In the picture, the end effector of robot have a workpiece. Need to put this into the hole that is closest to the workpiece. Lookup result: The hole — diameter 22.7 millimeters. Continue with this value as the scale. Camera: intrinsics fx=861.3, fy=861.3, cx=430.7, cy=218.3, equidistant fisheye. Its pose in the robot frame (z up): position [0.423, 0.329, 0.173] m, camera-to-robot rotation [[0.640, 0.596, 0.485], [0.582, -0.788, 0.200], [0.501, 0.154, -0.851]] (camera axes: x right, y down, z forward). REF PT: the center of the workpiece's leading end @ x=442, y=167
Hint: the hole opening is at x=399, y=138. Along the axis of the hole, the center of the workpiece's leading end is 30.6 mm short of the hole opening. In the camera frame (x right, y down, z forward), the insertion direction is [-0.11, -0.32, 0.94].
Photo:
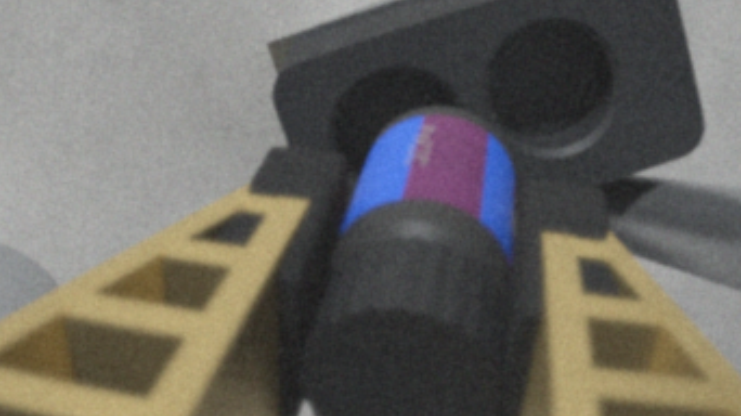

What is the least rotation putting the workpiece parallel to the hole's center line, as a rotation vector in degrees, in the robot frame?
[-16, 1, -3]

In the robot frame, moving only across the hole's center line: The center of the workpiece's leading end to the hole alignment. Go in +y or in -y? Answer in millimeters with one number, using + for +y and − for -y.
-4

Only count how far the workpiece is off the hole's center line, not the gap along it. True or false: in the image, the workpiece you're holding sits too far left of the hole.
False

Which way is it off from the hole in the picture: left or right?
Right

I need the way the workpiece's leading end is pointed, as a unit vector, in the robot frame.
[0.18, 0.62, -0.76]

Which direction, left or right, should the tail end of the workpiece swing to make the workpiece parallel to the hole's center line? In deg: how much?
right, 12°

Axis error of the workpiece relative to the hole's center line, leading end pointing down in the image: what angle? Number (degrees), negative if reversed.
-12

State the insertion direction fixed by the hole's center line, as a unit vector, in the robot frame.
[0.20, 0.38, -0.91]

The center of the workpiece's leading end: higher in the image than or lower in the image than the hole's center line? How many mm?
higher, 3 mm

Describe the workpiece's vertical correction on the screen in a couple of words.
Move it down
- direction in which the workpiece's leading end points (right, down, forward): [0.10, -0.50, 0.86]
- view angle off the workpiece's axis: 27°
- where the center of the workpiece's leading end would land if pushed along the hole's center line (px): x=421, y=121
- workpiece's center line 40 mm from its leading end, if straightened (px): x=493, y=277
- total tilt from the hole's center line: 17°
